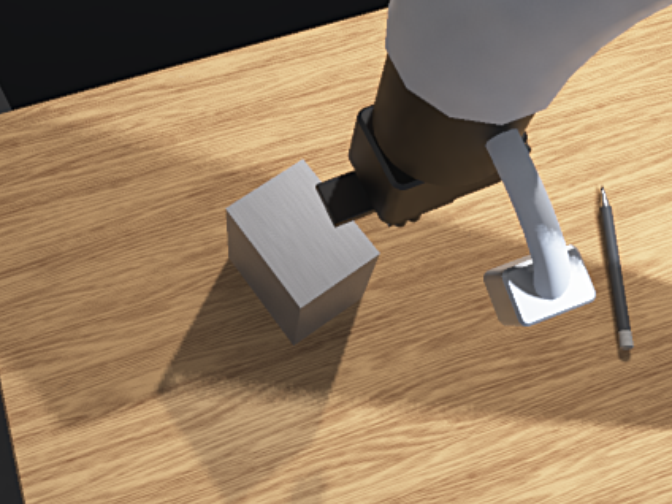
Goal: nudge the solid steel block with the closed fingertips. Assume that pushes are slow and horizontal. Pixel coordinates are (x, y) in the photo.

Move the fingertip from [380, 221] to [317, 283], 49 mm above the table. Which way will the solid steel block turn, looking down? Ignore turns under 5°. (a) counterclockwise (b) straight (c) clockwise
c
